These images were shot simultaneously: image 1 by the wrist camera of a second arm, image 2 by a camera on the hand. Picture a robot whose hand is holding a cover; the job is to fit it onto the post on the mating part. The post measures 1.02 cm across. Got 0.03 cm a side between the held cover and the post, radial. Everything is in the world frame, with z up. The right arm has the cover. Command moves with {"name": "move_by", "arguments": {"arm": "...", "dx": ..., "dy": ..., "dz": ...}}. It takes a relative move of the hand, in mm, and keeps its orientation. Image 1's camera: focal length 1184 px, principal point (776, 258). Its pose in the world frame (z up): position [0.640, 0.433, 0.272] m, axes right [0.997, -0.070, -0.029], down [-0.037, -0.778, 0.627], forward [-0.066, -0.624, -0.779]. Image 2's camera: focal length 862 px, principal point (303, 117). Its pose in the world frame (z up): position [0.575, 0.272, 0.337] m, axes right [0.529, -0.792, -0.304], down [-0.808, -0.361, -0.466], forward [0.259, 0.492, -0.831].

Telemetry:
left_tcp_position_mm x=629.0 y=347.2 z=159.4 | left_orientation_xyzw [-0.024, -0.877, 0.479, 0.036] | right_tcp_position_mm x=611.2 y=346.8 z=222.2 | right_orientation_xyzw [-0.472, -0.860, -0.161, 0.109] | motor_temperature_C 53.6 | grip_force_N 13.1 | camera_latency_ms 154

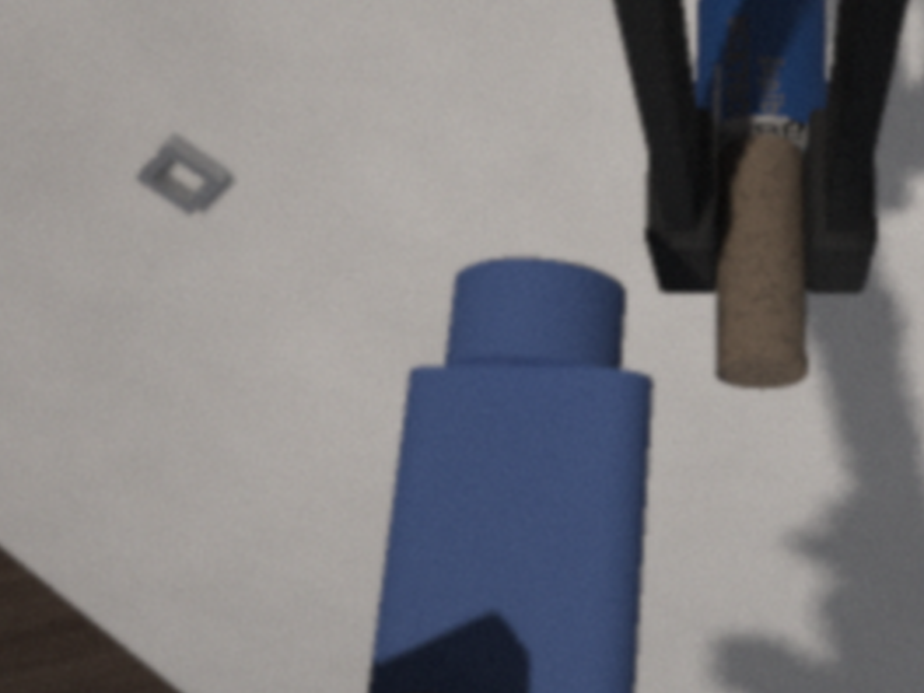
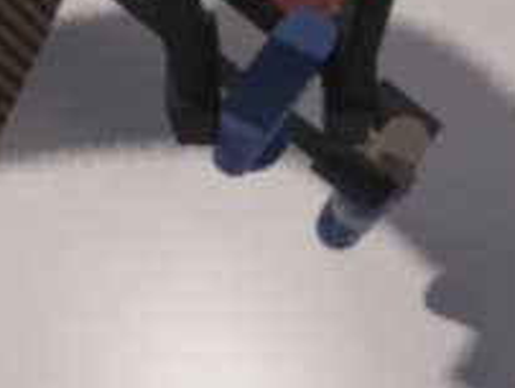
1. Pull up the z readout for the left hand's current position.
159.4 mm
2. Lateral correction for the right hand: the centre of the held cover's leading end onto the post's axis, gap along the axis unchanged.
{"name": "move_by", "arguments": {"arm": "right", "dx": 17.2, "dy": -24.7, "dz": -11.9}}
